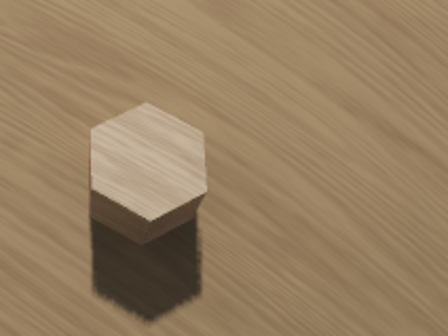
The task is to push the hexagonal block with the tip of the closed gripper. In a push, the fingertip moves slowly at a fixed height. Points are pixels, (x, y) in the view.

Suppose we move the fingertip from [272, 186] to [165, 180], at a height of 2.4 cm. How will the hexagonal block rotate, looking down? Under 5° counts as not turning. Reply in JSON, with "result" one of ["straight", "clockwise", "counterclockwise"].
{"result": "clockwise"}
